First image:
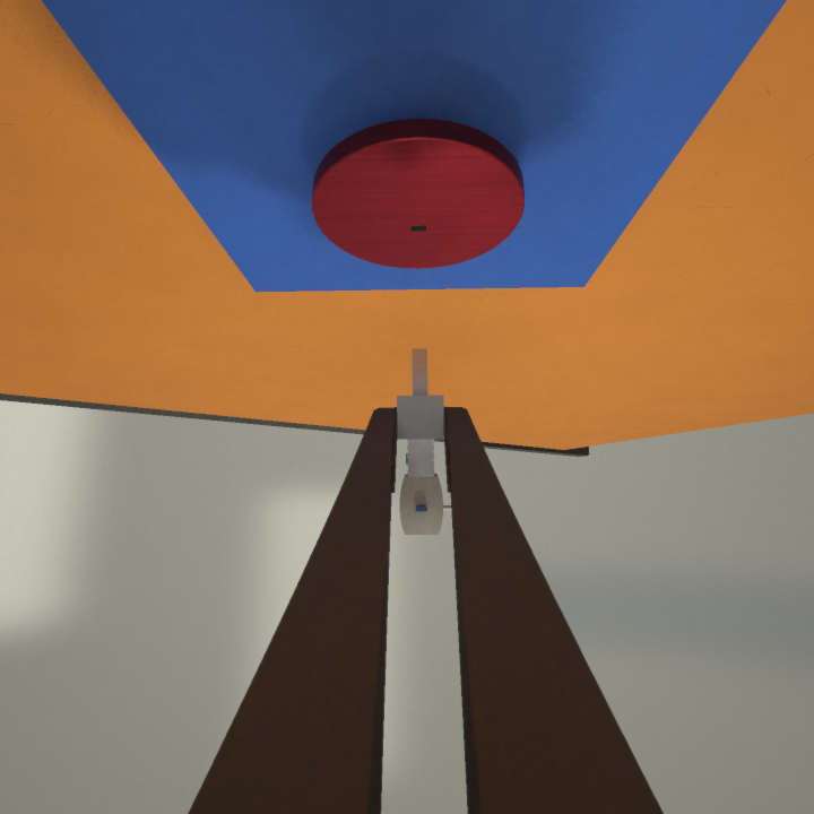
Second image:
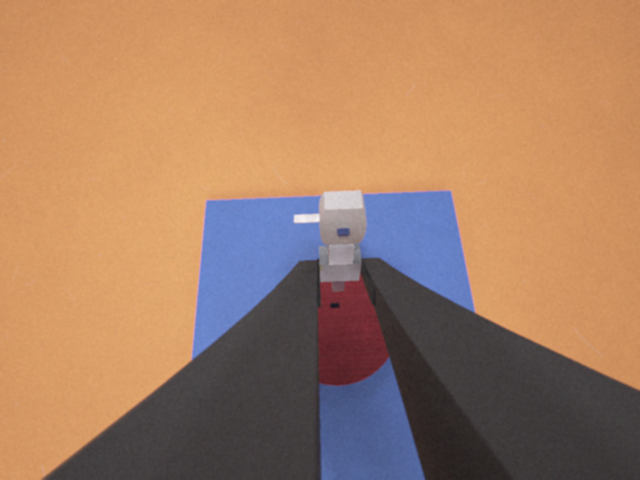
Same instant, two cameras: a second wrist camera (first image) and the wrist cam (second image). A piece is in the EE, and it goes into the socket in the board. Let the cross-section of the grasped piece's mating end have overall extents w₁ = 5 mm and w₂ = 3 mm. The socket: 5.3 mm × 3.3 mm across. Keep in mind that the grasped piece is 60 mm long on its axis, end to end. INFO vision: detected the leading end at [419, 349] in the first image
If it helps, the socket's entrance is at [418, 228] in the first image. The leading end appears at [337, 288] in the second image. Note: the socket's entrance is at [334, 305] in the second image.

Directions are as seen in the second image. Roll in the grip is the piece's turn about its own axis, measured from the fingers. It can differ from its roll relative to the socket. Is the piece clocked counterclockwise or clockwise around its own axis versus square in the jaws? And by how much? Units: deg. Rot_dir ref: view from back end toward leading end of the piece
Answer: 0.0°
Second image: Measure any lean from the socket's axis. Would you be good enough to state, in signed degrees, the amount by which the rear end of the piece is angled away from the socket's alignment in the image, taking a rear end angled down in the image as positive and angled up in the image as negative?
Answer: -12.1°
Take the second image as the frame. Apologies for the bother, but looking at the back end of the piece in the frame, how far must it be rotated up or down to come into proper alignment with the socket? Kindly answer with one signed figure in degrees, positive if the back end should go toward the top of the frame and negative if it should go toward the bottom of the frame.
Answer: -12.1°
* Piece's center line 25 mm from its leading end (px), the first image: [420, 425]
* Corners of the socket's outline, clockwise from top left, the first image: [410, 226], [426, 225], [425, 231], [410, 231]
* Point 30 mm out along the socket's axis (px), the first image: [419, 309]
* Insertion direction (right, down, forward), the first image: [-0.01, -0.98, 0.22]
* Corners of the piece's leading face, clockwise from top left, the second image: [332, 285], [343, 284], [343, 291], [332, 291]
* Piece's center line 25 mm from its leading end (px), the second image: [339, 260]
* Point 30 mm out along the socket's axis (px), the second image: [336, 294]
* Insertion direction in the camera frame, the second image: [0.02, 0.35, 0.94]
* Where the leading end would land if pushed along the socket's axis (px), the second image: [334, 305]
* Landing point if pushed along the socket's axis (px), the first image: [418, 228]
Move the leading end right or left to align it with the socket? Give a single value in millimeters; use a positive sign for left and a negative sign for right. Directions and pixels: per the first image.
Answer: 0
